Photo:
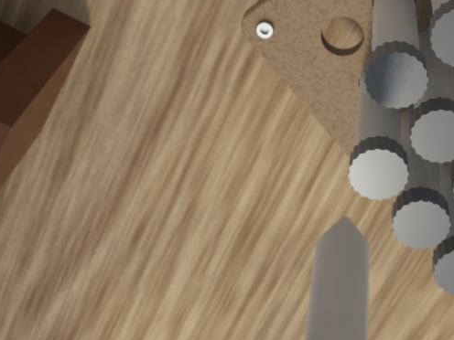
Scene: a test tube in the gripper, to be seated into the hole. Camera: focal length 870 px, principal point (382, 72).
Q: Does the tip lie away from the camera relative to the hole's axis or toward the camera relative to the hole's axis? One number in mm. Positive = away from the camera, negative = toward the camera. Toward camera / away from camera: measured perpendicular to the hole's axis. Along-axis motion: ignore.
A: 12.4
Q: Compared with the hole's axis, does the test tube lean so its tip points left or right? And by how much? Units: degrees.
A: 0°
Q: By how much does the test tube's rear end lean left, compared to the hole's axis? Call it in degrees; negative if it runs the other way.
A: 0
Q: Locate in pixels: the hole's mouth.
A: (342, 36)
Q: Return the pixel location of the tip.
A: (344, 221)
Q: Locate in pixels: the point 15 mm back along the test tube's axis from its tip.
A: (341, 272)
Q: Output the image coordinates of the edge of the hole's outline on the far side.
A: (340, 55)
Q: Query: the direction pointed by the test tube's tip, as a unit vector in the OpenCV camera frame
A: [0.00, -0.43, 0.90]
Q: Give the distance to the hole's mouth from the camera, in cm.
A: 21.5 cm
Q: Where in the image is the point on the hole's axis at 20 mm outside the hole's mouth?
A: (338, 71)
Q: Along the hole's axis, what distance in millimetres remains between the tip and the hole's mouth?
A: 59.9 mm
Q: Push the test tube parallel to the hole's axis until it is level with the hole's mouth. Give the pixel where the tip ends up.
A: (354, 82)
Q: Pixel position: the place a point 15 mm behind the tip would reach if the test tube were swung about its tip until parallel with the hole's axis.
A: (341, 272)
